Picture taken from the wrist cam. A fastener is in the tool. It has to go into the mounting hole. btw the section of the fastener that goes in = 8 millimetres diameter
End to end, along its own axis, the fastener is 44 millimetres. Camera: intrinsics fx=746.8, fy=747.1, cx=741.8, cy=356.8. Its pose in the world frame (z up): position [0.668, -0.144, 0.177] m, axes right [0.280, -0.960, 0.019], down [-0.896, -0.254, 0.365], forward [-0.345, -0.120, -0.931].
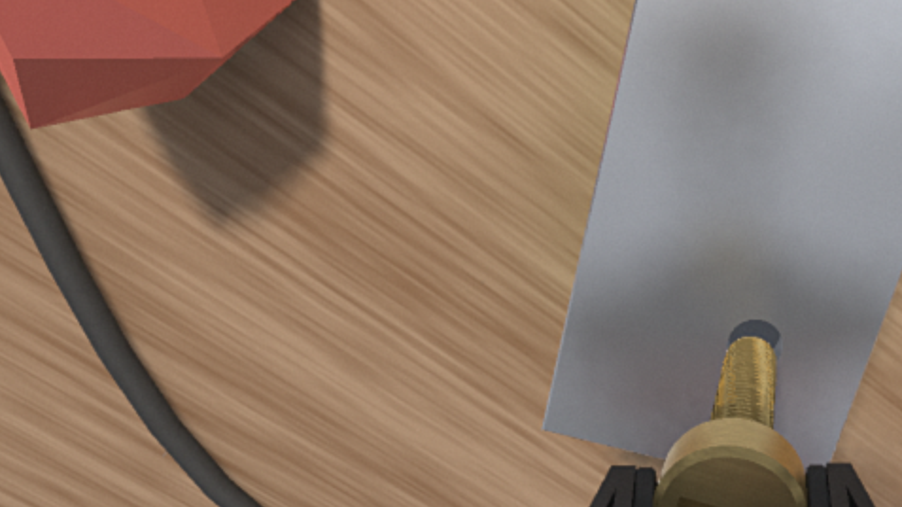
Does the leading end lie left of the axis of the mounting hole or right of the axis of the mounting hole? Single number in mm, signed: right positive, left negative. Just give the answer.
-1
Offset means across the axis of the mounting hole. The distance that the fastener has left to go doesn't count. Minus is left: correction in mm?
1 mm
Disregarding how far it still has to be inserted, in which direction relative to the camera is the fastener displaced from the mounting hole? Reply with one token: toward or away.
toward
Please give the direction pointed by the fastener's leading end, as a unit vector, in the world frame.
[0.00, -0.08, -1.00]
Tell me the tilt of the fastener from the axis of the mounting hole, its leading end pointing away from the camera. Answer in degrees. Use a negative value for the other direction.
2
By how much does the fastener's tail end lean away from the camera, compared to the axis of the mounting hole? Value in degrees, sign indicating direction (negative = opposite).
-2
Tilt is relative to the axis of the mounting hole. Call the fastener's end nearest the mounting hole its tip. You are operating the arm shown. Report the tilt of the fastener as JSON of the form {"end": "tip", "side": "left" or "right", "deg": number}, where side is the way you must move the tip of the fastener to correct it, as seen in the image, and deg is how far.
{"end": "tip", "side": "left", "deg": 4}
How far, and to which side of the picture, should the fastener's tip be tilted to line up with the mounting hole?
4° to the left
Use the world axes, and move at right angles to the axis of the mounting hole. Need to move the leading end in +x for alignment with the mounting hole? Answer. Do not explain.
no
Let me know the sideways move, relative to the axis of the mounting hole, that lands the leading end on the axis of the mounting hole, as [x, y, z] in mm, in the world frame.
[-0.8, -1.3, 0.0]
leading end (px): (750, 360)
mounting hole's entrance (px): (755, 345)
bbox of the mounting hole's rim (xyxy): [727, 319, 782, 371]
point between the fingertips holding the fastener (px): (731, 481)
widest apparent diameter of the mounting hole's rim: 56 px
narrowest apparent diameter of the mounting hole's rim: 52 px
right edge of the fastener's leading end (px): (775, 358)
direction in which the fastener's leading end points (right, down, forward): [0.06, -0.35, 0.94]
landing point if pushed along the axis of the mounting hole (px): (748, 339)
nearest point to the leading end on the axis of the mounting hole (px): (757, 366)
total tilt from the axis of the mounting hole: 5 deg
